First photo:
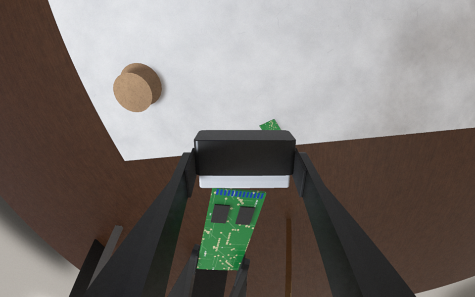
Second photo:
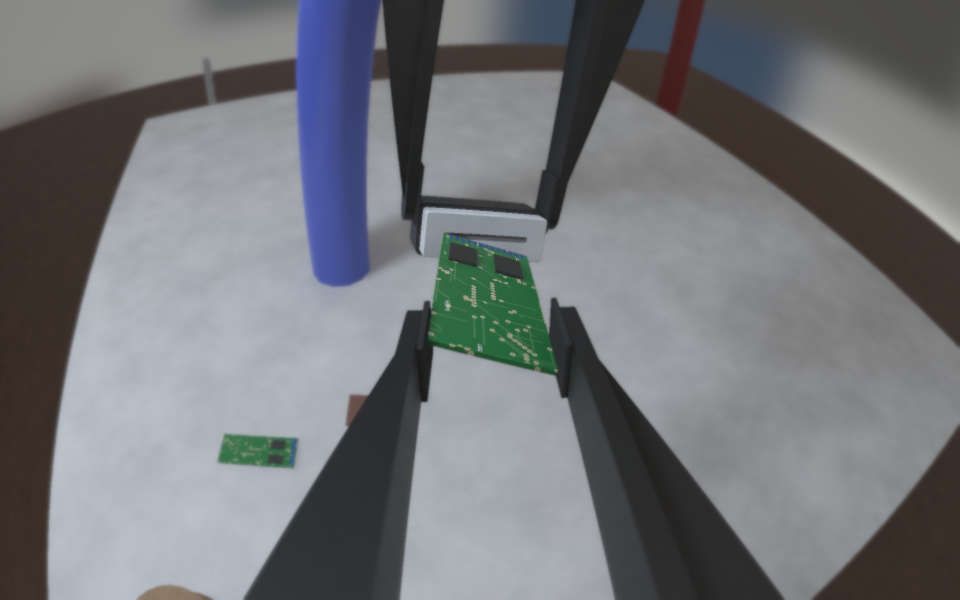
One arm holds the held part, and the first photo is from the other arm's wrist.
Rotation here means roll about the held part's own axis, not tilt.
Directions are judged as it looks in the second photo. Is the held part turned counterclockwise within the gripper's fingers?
no
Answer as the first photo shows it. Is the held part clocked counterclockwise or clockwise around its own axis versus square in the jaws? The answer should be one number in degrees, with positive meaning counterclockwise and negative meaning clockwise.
+18
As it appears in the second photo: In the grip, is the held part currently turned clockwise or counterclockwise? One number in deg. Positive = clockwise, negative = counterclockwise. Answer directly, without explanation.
+18
